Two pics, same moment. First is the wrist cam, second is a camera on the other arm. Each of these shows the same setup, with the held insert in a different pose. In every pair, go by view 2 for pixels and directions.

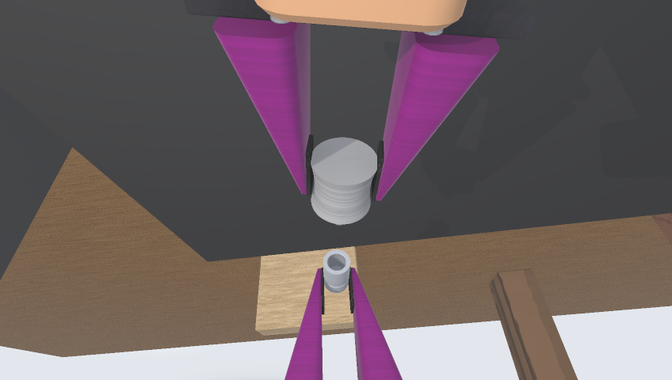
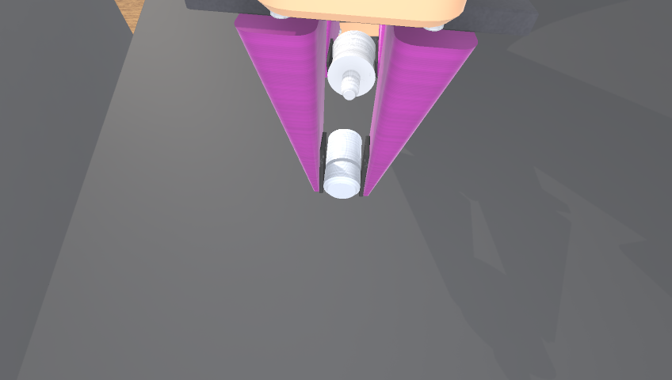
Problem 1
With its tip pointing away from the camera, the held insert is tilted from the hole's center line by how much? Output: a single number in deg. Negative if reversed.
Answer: -1
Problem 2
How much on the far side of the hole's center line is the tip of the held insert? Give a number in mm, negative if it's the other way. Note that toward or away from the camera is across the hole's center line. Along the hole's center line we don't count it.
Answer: 4.0
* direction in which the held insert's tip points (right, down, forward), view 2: [-0.09, 0.81, -0.58]
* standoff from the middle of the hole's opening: 37.1 mm

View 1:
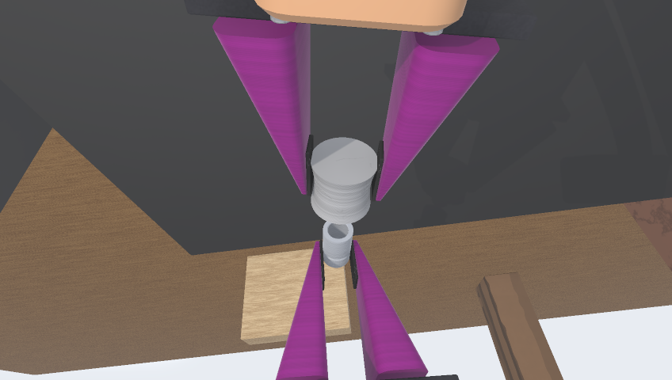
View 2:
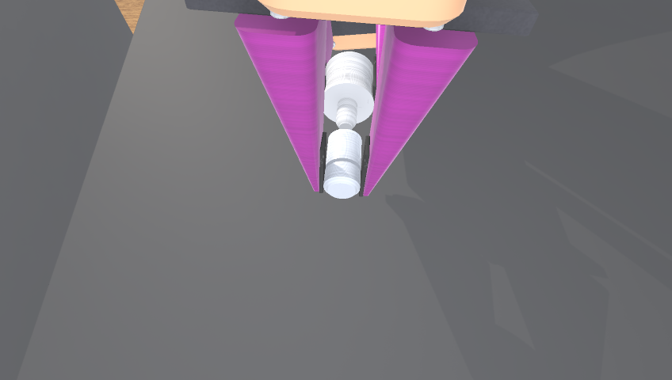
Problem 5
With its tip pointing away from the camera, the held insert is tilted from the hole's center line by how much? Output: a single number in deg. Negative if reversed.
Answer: 0
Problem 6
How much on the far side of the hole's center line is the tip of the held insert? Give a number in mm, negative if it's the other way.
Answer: -0.1
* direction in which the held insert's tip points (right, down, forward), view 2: [-0.07, 0.83, -0.56]
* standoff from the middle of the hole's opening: 8.5 mm

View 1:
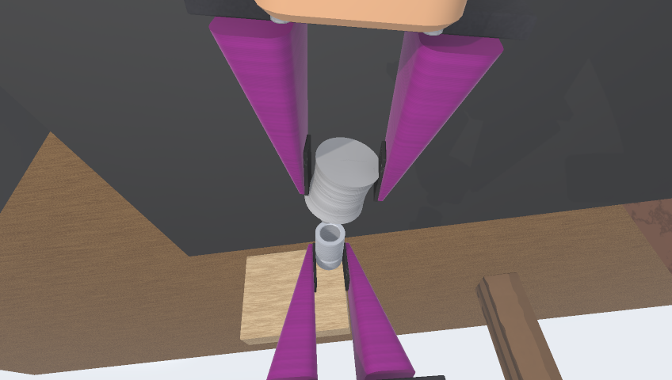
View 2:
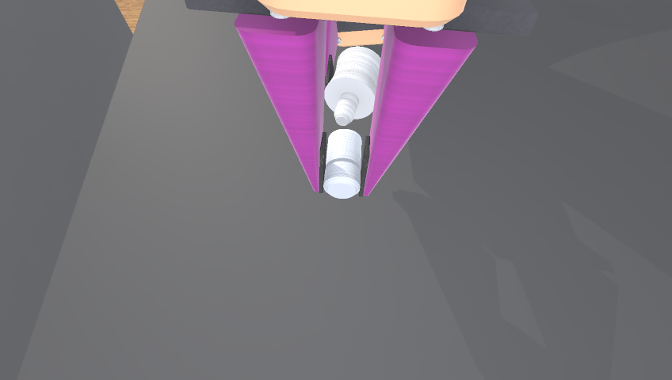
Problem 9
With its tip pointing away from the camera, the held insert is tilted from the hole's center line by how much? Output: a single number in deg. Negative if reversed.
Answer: 2
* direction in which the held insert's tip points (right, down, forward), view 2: [-0.26, 0.81, -0.52]
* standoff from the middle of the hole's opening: 12.8 mm

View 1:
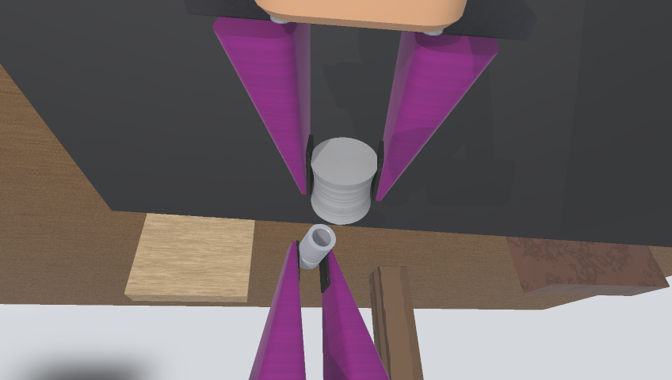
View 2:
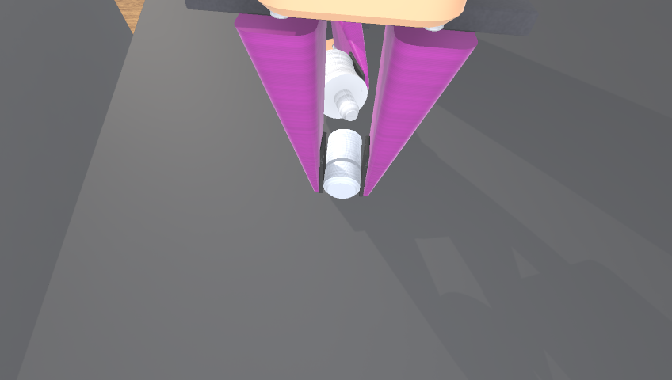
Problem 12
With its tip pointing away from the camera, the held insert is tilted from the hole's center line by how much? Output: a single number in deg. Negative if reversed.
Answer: -6
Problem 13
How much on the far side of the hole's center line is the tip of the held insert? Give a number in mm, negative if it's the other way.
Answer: 1.0
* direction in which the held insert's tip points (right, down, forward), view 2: [0.26, 0.75, -0.61]
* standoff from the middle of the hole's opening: 18.0 mm

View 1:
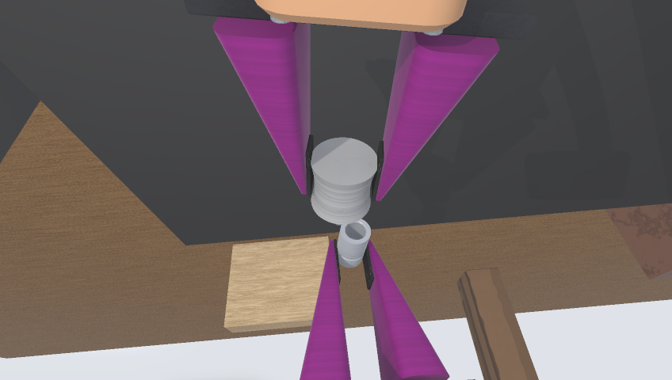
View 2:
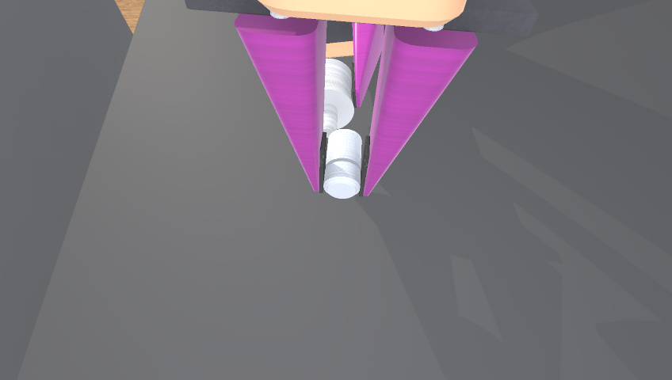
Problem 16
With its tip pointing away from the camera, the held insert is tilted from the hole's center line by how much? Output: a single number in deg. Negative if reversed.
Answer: -2
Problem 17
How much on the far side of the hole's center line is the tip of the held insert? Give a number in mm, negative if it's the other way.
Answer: 2.4
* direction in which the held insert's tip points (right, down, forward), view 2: [-0.01, 0.81, -0.58]
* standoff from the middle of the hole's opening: 6.1 mm

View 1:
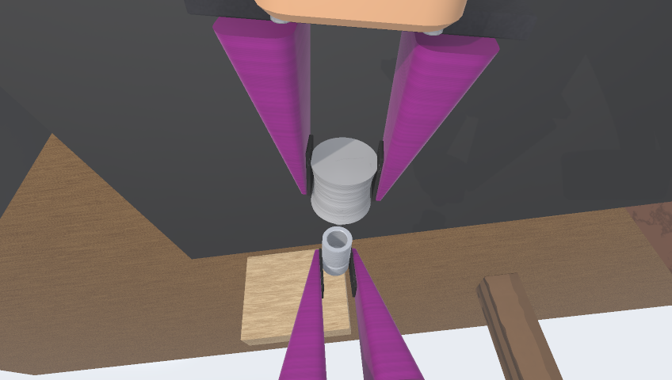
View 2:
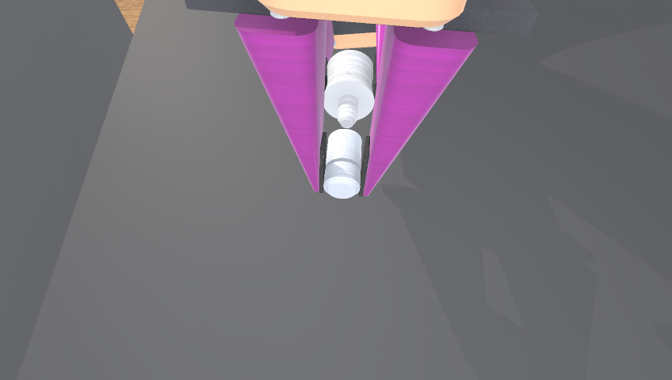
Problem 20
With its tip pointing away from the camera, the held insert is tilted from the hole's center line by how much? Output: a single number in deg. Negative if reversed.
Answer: 0
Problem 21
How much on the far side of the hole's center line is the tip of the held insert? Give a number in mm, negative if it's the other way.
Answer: 2.3
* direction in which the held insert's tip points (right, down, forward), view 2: [-0.07, 0.83, -0.56]
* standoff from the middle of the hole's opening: 13.6 mm
